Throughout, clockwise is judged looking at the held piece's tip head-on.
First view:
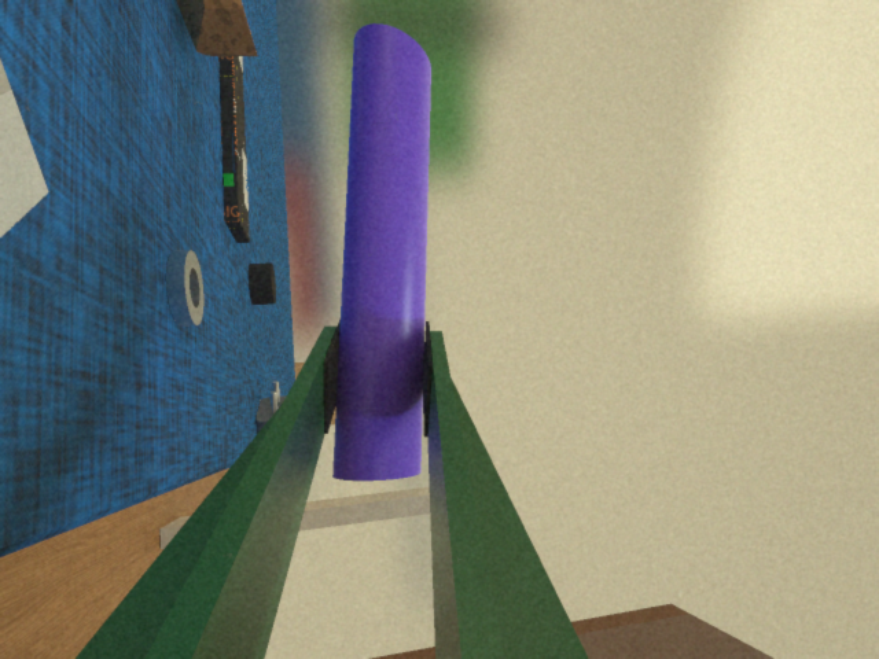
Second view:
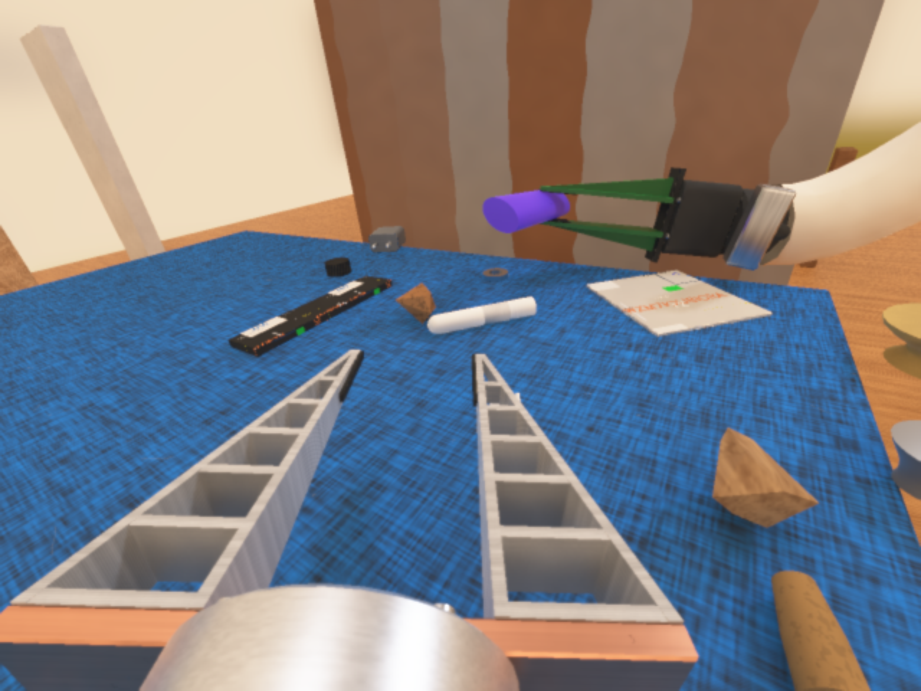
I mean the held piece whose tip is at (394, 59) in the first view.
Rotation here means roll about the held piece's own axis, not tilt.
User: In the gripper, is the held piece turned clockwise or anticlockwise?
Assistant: Clockwise
